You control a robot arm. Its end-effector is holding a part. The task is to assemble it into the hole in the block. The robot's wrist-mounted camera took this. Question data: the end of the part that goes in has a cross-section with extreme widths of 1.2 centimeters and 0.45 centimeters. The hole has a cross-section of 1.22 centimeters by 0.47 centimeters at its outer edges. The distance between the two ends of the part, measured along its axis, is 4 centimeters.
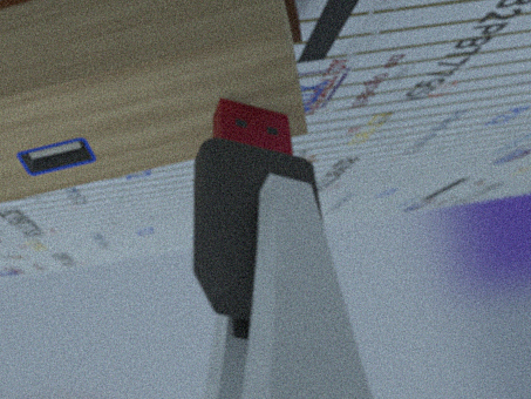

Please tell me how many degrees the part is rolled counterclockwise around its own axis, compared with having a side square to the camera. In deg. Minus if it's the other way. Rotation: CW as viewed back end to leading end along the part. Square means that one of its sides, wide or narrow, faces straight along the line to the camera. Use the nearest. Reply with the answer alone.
-23.5
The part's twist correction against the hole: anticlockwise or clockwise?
The twist correction is anticlockwise.
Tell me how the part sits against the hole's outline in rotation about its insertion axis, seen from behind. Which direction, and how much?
Clockwise, 33.7 degrees
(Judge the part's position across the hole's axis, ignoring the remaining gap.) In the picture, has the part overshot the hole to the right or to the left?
It has overshot to the right.
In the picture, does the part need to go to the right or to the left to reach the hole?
It needs to go to the left.
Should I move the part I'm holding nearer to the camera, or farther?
I should move it farther.
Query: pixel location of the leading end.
(250, 115)
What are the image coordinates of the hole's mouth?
(56, 157)
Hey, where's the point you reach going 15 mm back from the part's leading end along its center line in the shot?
(255, 177)
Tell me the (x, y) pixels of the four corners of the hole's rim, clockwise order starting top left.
(19, 154), (82, 140), (93, 159), (31, 173)
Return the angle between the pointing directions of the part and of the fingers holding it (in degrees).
4.6 degrees
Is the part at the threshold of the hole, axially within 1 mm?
No
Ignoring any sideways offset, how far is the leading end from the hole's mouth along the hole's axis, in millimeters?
3.4 mm
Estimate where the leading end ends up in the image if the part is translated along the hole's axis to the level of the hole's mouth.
(249, 103)
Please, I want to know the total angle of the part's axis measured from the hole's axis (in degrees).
0.0 degrees
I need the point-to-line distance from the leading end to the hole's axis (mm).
36.4 mm
